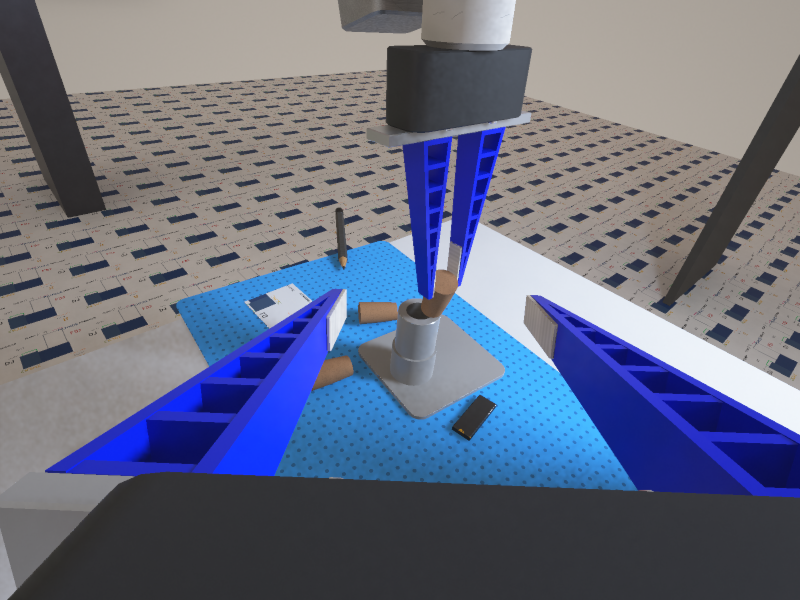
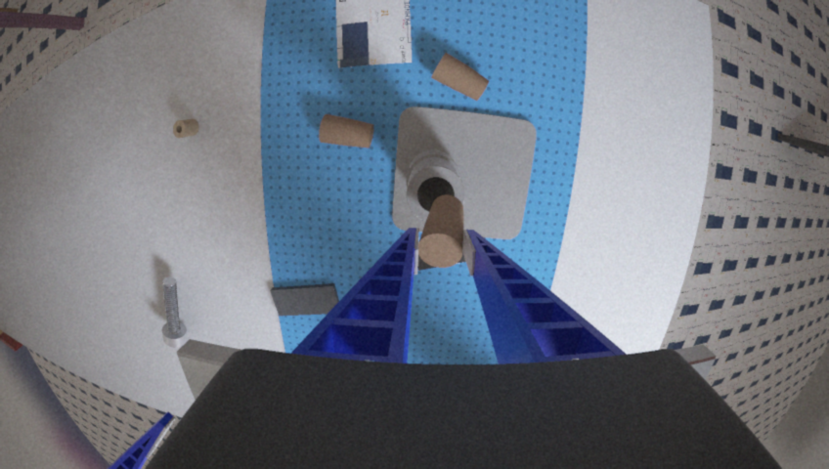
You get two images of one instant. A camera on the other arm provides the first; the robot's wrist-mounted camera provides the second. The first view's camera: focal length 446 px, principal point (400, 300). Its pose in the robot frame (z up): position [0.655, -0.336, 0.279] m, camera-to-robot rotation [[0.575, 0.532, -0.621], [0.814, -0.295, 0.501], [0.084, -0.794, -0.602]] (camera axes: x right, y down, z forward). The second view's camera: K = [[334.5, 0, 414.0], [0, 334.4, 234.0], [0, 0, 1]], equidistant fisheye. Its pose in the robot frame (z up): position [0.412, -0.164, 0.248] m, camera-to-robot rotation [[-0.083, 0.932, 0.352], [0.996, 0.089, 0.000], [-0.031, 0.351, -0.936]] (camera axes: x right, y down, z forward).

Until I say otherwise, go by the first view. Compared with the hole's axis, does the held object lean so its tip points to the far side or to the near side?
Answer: far side
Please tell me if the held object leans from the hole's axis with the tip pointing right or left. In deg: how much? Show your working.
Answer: Tip at (432, 307)
30 mm back along its center line: (441, 286)
If it were straight, that would be at (437, 275)
The difference has a component of 5.7 px right
At about 1.41 px/mm, that's 5.7 / 1.41 = 4.0 mm
Its rear end leans asin(4.0 / 30) = 8° that way, so its tip points left
Final answer: 8 degrees left
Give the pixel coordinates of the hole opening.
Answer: (419, 310)
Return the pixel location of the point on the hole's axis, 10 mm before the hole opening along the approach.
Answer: (421, 300)
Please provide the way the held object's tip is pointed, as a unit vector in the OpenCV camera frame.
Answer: [-0.17, 0.53, 0.83]
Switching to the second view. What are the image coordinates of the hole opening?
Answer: (435, 195)
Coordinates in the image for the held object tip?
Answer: (447, 208)
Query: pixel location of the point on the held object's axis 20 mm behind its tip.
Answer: (443, 230)
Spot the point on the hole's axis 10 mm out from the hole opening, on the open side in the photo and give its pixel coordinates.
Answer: (436, 199)
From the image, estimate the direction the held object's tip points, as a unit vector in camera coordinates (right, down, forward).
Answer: [0.18, -0.63, 0.76]
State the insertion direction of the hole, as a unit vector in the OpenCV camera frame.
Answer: [0.03, -0.35, 0.94]
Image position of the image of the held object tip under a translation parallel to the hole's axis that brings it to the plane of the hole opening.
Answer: (447, 206)
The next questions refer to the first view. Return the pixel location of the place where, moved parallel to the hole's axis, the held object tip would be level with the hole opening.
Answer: (431, 312)
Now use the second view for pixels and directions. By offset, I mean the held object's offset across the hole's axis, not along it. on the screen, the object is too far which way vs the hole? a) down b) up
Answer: a
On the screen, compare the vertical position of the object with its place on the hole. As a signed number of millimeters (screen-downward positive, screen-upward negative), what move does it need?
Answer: -6.3 mm
